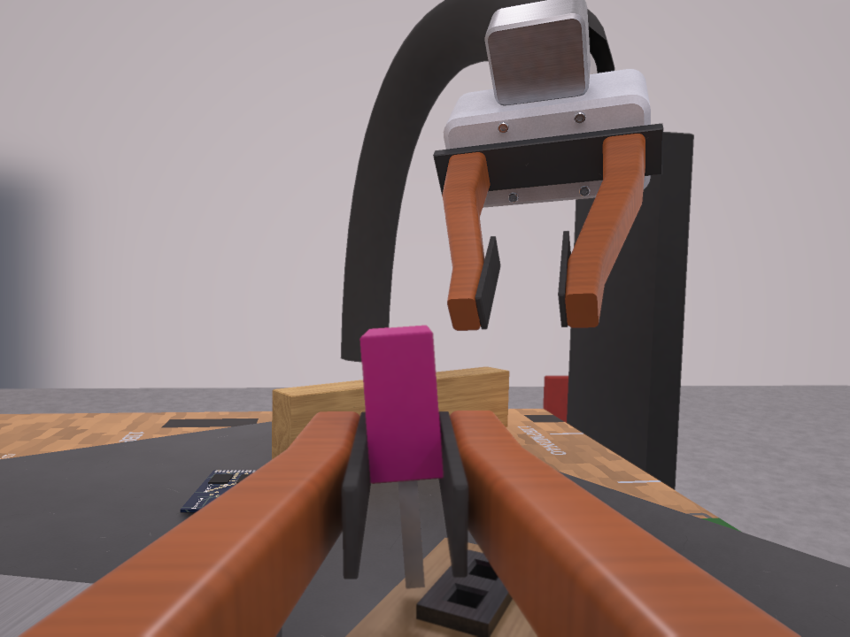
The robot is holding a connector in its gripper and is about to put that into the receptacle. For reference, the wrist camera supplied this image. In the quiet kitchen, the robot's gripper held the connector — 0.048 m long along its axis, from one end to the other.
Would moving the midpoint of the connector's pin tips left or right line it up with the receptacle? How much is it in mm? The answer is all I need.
Right, 12.4 mm
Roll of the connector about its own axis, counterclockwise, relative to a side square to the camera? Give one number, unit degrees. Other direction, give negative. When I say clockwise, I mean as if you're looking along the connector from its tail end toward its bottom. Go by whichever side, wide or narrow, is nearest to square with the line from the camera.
-1
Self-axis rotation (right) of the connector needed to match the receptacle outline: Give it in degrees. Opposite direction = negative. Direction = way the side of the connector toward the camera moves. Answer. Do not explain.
-26
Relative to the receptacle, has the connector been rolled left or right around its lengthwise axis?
Right
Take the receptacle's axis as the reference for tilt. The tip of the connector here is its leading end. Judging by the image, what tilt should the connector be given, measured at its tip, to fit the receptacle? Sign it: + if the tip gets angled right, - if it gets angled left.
-6°
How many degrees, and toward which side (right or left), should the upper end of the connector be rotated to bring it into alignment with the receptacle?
6° to the right
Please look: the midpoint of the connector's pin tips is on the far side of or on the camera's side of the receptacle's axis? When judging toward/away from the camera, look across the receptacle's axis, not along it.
Camera's side
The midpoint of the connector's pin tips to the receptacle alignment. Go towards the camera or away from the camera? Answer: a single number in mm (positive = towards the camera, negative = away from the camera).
-3.9
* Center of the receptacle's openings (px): (475, 581)
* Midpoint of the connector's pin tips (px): (414, 569)
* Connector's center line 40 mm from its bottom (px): (400, 371)
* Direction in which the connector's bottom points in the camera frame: [0.07, 1.00, 0.03]
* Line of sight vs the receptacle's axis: 63°
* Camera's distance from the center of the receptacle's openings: 13.7 cm
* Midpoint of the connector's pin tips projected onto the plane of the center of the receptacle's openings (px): (414, 588)
